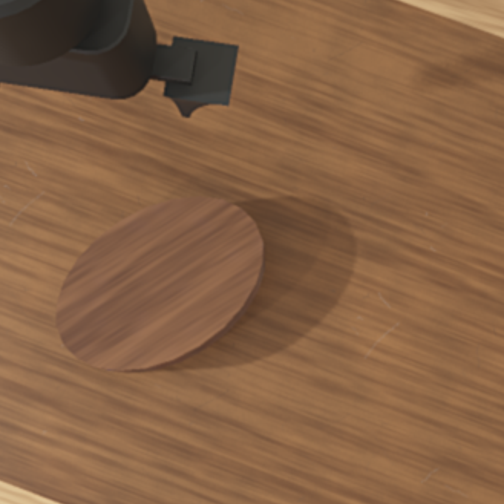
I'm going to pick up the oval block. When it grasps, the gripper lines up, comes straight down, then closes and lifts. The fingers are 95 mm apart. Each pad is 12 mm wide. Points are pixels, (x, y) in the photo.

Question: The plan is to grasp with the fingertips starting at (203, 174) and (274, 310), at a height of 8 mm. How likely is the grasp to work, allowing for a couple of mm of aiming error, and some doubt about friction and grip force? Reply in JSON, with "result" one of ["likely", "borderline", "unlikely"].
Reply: {"result": "borderline"}
